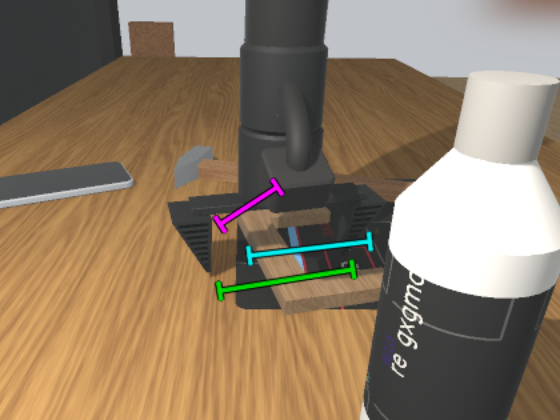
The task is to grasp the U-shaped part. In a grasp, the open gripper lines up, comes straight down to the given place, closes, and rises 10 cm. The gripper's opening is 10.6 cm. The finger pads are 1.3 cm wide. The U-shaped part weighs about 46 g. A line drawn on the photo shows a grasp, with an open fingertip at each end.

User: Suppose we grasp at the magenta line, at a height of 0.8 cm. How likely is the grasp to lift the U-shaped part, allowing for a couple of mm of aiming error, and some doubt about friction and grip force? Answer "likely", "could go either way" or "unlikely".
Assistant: unlikely
